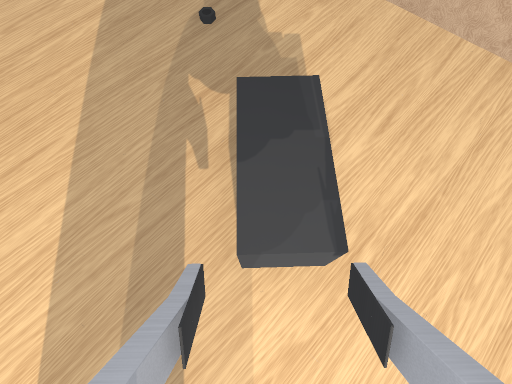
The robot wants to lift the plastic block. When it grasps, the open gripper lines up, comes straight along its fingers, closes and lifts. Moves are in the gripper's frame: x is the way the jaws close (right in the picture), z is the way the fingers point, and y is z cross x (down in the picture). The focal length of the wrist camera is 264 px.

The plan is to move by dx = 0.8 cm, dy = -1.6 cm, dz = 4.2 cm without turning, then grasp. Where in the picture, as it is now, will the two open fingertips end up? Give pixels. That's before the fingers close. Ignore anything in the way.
[227, 218] and [340, 217]

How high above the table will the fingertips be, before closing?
3.8 cm

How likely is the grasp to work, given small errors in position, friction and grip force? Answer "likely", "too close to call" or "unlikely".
likely

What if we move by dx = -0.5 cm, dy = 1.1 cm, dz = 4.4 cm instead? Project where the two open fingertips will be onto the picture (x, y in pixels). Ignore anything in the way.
[209, 254] and [317, 254]

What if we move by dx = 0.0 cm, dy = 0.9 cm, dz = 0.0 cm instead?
[204, 295] and [346, 294]
